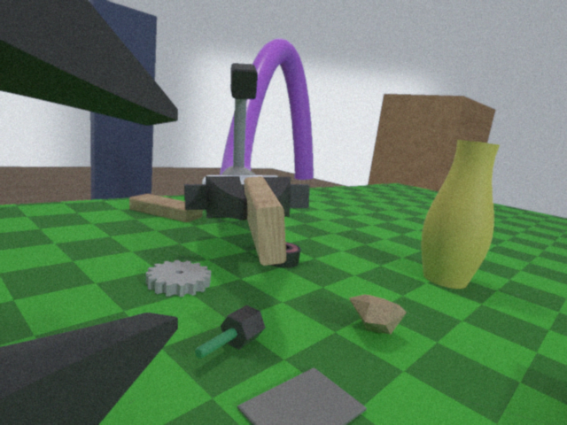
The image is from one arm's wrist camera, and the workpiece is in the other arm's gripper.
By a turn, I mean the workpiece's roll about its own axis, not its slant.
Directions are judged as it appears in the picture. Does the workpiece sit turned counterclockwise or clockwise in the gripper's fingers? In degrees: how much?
Counterclockwise, 6 degrees
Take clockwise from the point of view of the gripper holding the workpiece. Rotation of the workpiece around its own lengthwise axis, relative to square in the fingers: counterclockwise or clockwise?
Clockwise
